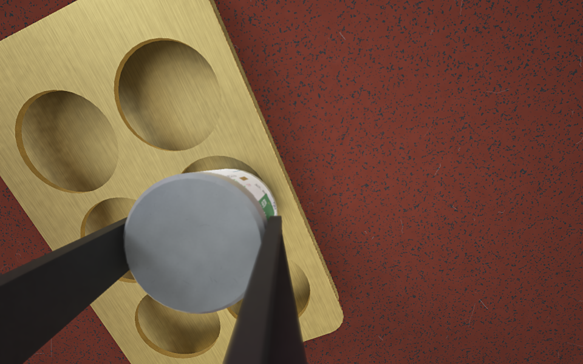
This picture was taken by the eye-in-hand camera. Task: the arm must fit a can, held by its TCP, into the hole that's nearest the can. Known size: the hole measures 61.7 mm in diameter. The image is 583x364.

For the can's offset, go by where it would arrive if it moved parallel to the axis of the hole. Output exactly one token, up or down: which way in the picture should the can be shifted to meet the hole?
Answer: up

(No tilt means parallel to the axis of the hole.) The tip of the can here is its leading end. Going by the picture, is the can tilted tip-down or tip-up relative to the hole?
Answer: tip-down

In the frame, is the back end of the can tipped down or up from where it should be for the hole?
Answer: up

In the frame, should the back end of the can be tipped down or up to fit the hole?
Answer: down

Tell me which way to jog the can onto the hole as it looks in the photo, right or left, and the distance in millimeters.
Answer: Left, 8.3 millimeters

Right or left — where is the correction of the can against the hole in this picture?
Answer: Left

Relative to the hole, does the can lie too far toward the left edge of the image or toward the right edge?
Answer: It lies too far toward the right edge.
